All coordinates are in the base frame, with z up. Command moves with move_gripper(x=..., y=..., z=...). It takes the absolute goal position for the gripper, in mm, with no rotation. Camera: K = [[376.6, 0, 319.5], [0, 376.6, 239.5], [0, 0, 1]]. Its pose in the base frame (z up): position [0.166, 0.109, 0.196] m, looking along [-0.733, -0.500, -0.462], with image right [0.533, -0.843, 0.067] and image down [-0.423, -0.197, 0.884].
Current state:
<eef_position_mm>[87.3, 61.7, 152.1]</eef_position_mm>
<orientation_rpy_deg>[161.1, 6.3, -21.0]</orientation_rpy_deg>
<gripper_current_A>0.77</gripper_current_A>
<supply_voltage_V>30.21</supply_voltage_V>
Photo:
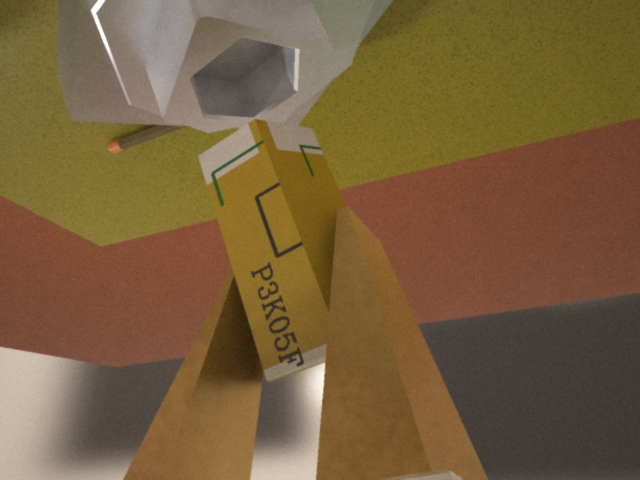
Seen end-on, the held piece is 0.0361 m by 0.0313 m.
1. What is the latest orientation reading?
[161.1, 6.3, -21.0]
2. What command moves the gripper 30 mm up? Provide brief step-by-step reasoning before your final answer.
Now at [87.3, 61.7, 152.1]
Move by [0.0, 0.0, 30.0]
x: 87.3 + 0.0 = 87.3
y: 61.7 + 0.0 = 61.7
z: 152.1 + 30.0 = 182.1
Answer: move_gripper(x=87.3, y=61.7, z=182.1)
